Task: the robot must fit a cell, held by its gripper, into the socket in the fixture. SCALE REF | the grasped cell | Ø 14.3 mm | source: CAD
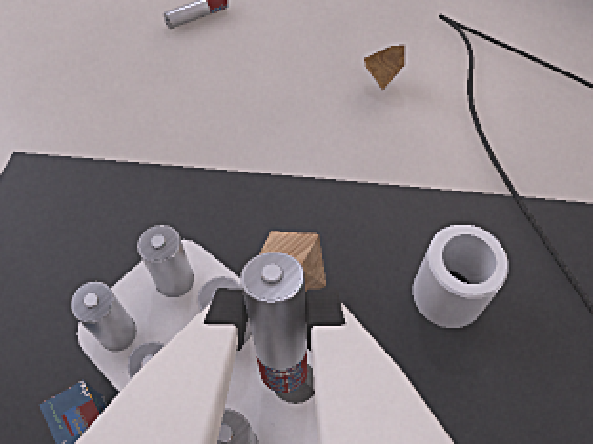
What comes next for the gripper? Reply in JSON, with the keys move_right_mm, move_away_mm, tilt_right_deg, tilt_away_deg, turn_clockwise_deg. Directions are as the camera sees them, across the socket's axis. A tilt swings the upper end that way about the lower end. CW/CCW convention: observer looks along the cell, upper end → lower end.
{"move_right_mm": 3.4, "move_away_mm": -0.9, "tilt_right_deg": 2, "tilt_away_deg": -9, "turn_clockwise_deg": 0}
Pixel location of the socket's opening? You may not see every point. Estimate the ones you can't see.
(295, 381)
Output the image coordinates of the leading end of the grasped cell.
(284, 372)
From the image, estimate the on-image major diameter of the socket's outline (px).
46
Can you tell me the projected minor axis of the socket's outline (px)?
43
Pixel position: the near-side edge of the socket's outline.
(296, 403)
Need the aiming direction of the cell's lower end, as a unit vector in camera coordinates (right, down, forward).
[0.04, 0.74, 0.67]
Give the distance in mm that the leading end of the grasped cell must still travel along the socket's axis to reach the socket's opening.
8.2 mm
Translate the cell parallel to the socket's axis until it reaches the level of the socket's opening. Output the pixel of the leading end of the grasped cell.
(284, 379)
